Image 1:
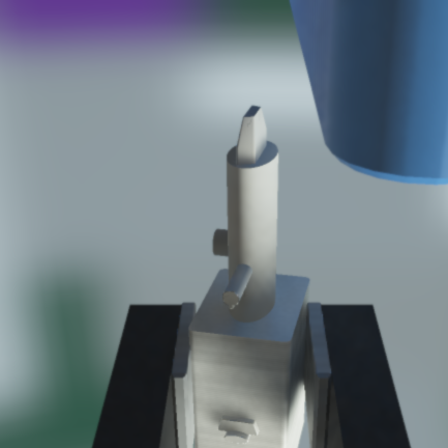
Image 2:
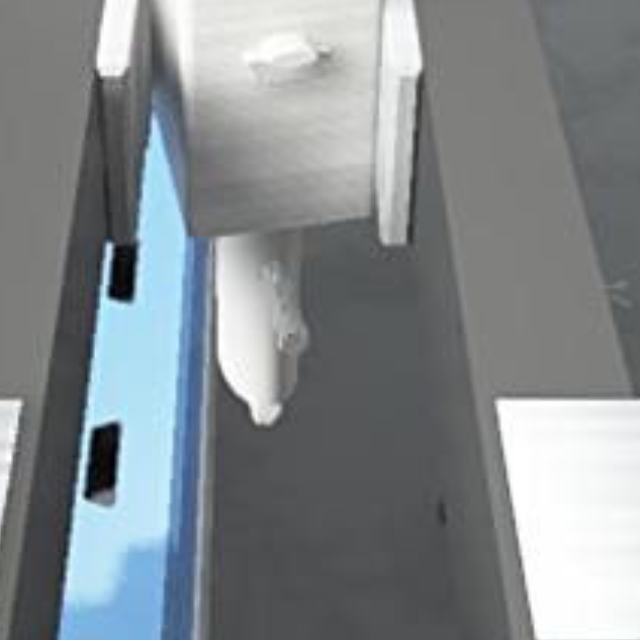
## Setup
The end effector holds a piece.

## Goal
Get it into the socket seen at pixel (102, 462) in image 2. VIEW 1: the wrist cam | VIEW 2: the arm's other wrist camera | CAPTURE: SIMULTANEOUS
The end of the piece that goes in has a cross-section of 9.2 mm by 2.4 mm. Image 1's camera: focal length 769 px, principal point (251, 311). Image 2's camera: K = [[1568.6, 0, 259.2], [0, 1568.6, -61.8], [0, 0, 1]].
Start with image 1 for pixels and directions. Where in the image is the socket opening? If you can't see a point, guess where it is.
(364, 82)
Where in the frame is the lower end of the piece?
(252, 111)
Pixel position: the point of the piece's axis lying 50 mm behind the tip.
(252, 415)
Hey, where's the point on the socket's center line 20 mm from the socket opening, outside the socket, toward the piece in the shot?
(353, 230)
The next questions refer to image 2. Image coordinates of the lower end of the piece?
(257, 402)
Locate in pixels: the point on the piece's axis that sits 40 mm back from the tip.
(257, 32)
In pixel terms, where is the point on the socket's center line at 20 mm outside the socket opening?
(90, 296)
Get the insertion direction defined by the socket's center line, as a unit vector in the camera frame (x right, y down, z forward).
[0.00, 0.86, 0.52]
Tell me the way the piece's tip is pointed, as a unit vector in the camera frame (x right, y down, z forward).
[0.00, 0.86, 0.52]
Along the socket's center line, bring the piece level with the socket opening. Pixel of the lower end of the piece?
(257, 436)
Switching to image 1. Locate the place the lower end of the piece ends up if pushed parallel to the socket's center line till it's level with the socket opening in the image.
(252, 76)
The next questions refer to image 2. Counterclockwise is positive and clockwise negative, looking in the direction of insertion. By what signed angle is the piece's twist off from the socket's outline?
+12°
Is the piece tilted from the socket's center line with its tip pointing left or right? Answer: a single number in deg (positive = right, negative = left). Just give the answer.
0
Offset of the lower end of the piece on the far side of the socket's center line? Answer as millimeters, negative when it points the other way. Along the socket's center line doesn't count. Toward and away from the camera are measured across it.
1.9
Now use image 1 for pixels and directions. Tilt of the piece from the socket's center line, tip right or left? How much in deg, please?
0°
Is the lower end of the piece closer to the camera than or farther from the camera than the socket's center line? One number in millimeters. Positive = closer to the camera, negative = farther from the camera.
-1.9
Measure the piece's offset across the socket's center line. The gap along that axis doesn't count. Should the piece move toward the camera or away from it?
toward
